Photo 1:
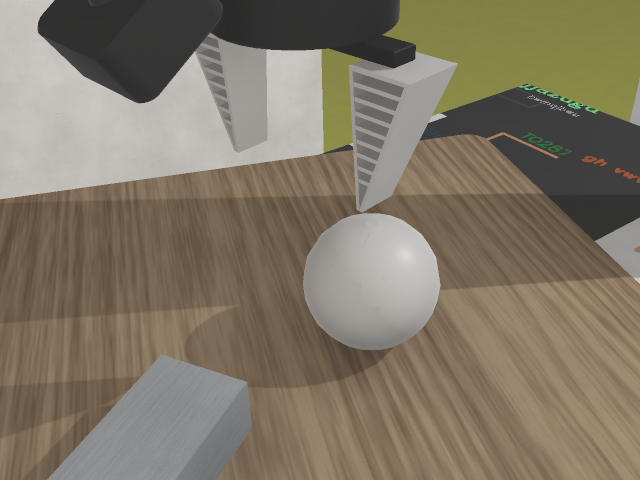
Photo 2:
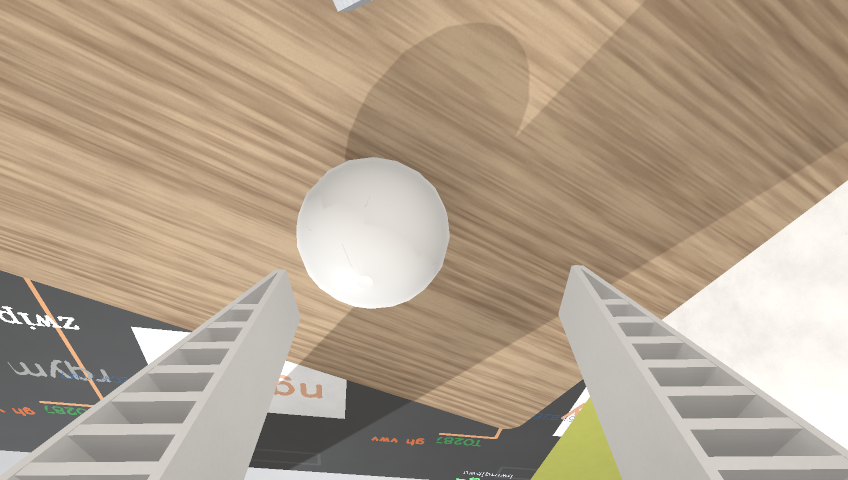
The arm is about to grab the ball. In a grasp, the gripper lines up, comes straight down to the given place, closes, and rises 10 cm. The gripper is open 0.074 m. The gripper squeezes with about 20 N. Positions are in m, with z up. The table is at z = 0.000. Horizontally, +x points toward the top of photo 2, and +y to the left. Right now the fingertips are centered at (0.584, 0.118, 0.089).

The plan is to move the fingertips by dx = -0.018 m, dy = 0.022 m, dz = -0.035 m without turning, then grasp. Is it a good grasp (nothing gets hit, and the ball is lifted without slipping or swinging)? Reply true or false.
false

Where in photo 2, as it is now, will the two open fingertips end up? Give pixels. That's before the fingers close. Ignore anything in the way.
(274, 266) and (467, 264)

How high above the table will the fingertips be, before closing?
0.054 m
